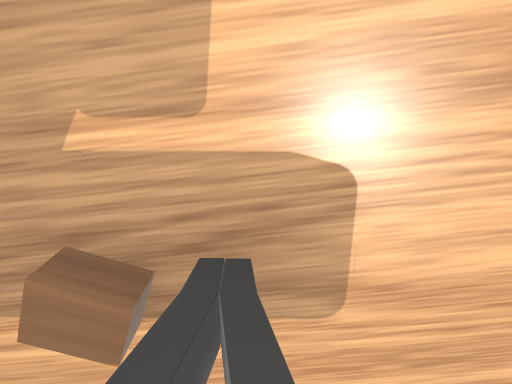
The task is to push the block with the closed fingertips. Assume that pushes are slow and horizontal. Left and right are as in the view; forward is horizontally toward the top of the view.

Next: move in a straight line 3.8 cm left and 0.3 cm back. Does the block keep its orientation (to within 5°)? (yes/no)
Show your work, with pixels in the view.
The push goes from (225, 283) to (110, 291).
In the view, it goes mostly left.
The center of mass is at (90, 304).
The push's line passes above the center of mass.
Pushing left, above the center of mass, turns it counterclockwise.
Answer: no

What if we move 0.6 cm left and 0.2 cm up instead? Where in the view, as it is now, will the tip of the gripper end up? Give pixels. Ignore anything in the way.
(206, 286)

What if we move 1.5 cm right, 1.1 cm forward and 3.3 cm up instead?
(280, 329)

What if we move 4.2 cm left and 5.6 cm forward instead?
(62, 104)
